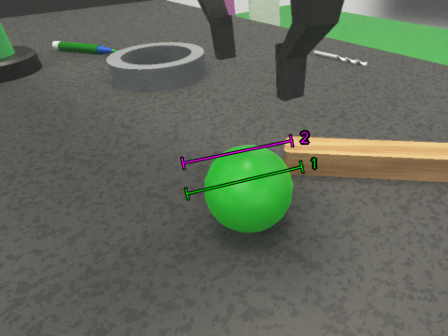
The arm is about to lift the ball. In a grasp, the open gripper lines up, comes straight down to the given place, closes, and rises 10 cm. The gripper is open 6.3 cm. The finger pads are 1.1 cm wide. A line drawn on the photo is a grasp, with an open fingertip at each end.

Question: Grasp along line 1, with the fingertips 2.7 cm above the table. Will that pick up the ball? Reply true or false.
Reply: true
